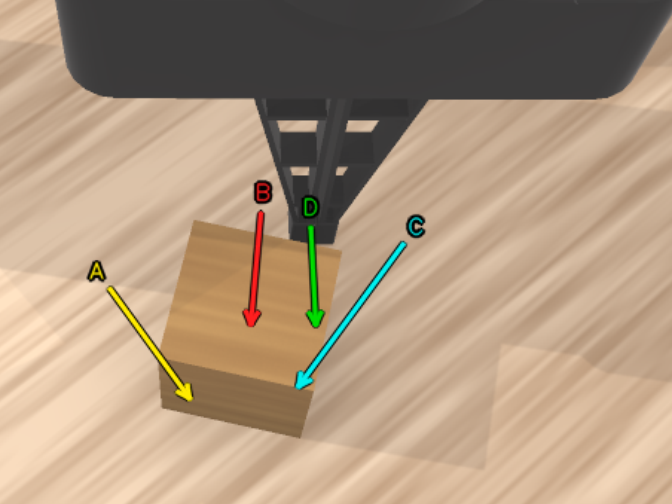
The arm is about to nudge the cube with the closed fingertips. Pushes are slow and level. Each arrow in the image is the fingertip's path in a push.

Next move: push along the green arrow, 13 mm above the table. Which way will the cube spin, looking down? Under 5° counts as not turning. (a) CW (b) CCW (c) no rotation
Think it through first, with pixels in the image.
The push goes from (310, 227) to (315, 324).
In the image, it goes mostly down.
The center of mass is at (248, 332). Projected to the push's height, it's at (247, 343).
The push's line passes right of the center of mass.
Pushing down, right of the center of mass, turns it clockwise.
Answer: a
